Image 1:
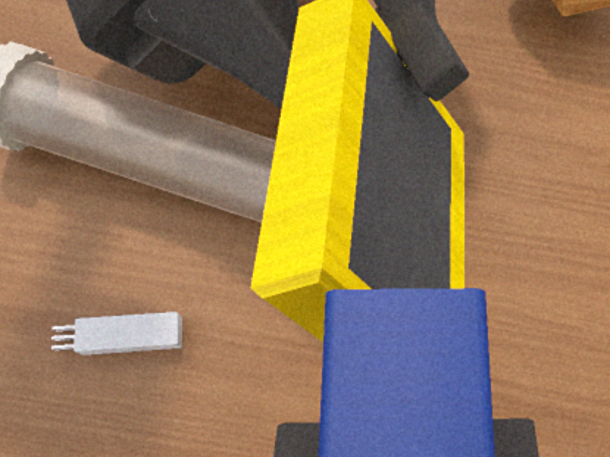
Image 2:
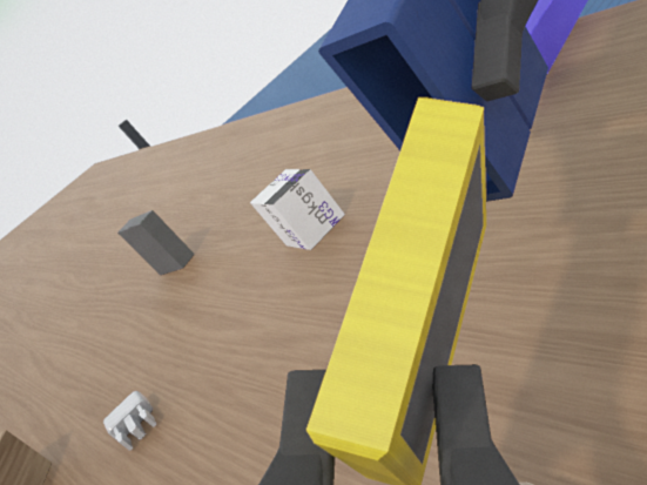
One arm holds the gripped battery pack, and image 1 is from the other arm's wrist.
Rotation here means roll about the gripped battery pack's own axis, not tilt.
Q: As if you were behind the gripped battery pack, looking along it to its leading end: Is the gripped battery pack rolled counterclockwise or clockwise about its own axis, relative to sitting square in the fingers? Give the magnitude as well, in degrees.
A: 9.0 deg counterclockwise
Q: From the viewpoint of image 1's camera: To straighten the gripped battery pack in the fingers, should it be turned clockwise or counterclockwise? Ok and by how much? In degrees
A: 9.0 deg counterclockwise
